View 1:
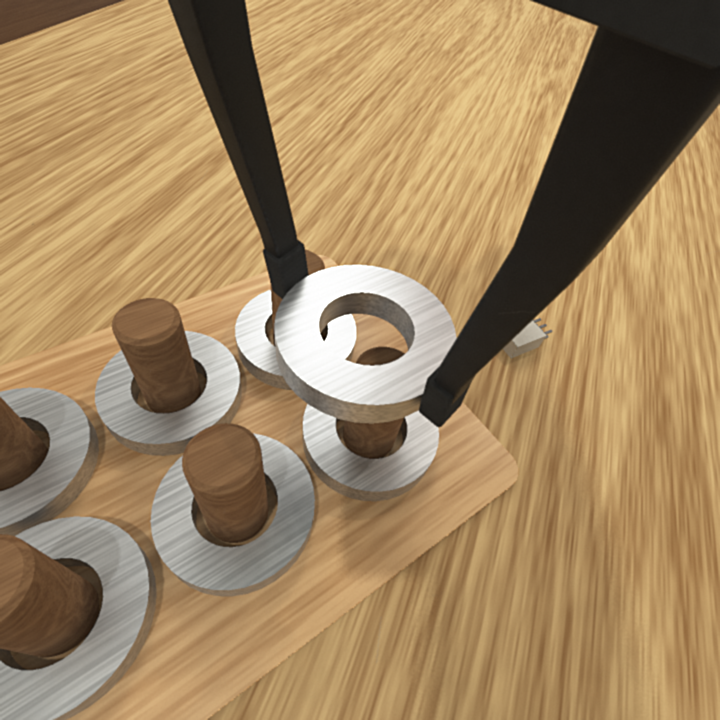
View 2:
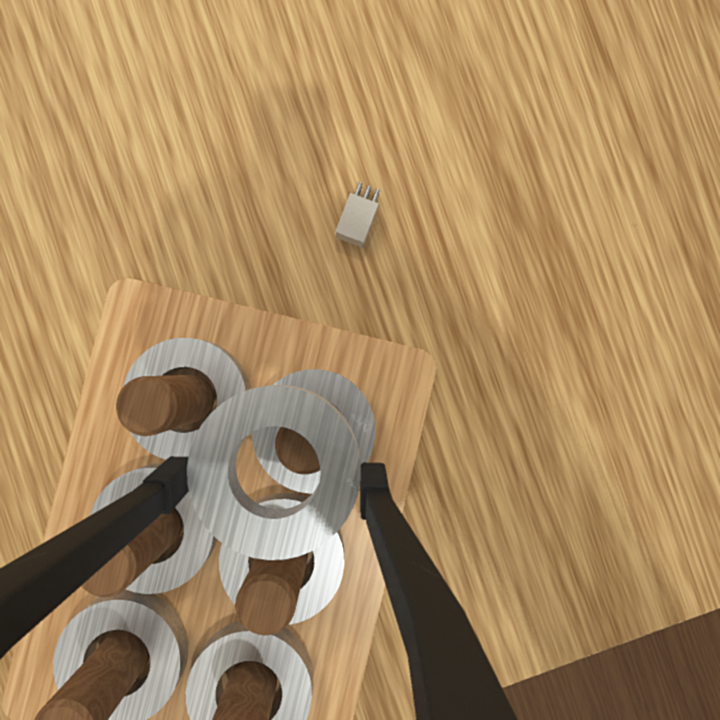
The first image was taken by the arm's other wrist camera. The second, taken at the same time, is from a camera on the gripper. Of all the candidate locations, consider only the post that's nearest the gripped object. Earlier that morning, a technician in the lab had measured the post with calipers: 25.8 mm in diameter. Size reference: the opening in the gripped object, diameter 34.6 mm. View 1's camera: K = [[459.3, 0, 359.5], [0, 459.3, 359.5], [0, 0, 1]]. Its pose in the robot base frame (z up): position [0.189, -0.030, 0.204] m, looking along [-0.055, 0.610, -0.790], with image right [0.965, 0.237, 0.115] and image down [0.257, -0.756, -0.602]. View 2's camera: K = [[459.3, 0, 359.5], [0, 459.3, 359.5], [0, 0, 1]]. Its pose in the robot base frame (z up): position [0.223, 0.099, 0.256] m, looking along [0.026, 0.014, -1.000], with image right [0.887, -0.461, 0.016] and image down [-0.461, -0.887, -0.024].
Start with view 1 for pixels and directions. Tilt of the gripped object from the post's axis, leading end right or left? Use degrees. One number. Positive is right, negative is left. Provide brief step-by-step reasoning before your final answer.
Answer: Leading end at (363, 347)
10 mm back along its center line: (366, 330)
If it were straight, that would be at (366, 330)
The difference has a component of 0.0 px right
At about 2.78 px/mm, that's 0.0 / 2.78 = 0.0 mm
Its rear end leans asin(0.0 / 10) = 0° that way
Answer: 0
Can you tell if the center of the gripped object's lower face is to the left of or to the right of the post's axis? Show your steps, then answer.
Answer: Leading end at (363, 347), post at (387, 368)
Gap along the axis ≈ 10.7 mm
Pushed straight on, it lands at (359, 364)
Its miss has a component of 27.8 px left
Scale that way ≈ 2.53 px/mm
Offset = 27.8 / 2.53 = 11.0 mm
Answer: left
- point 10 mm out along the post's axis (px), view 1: (391, 353)
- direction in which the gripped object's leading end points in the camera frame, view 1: [-0.12, 0.60, 0.79]
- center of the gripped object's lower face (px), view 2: (279, 465)
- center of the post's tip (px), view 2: (304, 445)
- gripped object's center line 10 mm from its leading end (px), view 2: (275, 471)
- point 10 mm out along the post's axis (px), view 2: (301, 449)
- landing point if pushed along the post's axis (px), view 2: (283, 460)
